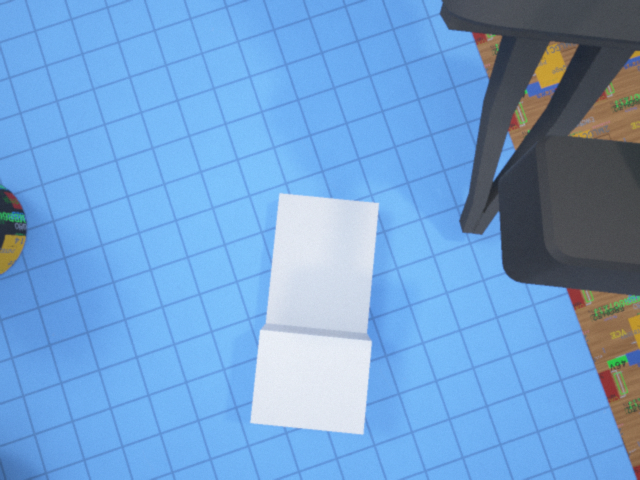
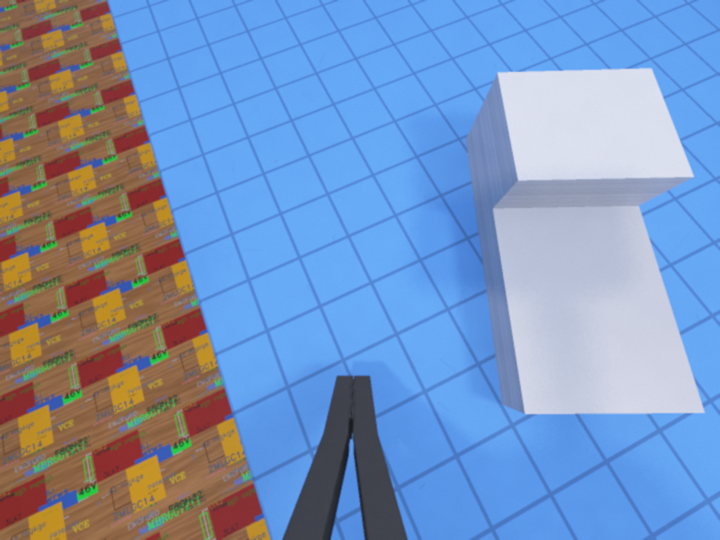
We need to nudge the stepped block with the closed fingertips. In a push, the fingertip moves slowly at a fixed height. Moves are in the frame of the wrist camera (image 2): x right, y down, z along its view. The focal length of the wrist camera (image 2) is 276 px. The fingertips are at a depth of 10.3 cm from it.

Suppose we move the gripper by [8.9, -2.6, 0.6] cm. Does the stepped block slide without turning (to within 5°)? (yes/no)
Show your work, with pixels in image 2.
The push goes from [353, 386] to [579, 313].
In image 2, it goes mostly right.
The center of mass is at [562, 213]. Projected to the push's height, it's at [556, 218].
The push's line passes below the center of mass.
Pushing right, below the center of mass, turns it counterclockwise.
Answer: no
